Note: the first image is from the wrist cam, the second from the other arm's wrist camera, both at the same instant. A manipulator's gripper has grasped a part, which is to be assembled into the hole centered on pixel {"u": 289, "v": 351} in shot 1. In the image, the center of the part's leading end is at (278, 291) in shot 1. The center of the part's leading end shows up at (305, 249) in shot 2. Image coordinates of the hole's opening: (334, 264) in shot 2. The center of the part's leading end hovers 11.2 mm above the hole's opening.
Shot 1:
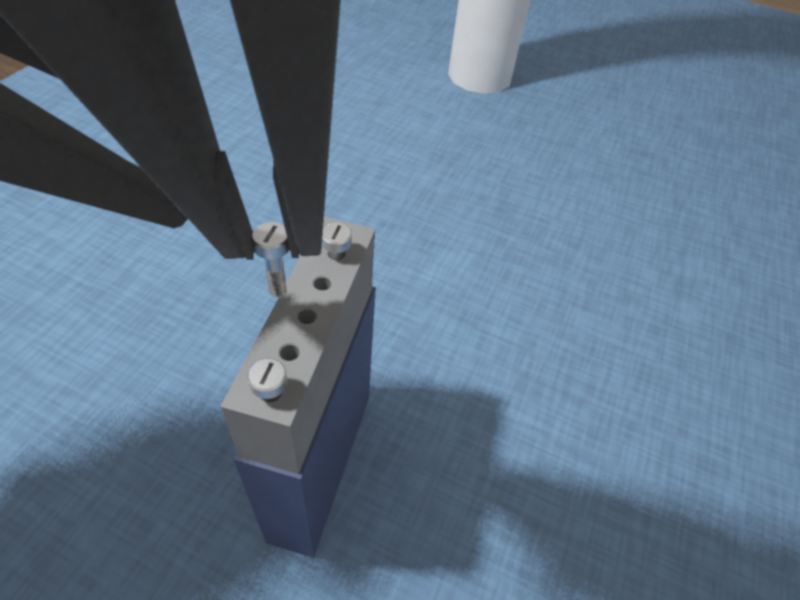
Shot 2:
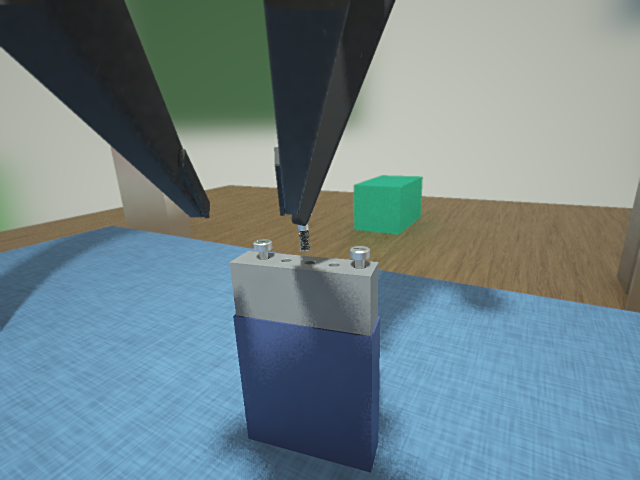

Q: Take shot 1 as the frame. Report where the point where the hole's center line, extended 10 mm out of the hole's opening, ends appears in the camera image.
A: (287, 334)

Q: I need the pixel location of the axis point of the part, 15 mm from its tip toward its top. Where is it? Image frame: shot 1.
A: (273, 259)

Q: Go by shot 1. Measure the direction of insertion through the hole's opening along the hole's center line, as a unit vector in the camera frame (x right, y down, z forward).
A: [-0.07, 0.63, 0.78]

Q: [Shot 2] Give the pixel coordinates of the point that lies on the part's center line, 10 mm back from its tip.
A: (303, 232)

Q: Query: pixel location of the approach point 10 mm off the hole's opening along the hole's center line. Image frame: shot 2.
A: (333, 248)

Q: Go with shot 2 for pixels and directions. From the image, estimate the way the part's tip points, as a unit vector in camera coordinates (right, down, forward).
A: [0.07, 0.95, 0.30]

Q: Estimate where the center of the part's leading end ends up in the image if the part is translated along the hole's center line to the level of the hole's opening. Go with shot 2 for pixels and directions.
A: (306, 267)

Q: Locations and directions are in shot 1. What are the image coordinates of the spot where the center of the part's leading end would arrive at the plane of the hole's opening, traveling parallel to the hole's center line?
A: (281, 312)

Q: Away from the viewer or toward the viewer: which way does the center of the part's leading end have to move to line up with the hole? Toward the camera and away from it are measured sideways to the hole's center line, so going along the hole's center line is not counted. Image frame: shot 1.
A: Toward

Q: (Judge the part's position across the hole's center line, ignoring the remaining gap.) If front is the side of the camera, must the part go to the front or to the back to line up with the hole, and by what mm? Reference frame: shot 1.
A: To the front, 16.9 mm.

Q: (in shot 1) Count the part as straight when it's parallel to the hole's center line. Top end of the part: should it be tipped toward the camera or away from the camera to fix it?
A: toward

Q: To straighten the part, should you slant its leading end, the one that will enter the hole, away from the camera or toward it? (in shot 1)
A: away

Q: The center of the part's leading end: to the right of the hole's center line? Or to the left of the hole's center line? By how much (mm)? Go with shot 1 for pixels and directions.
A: Left, 0.9 mm

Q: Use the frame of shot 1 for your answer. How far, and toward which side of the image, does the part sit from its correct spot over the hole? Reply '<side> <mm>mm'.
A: left 0.9mm
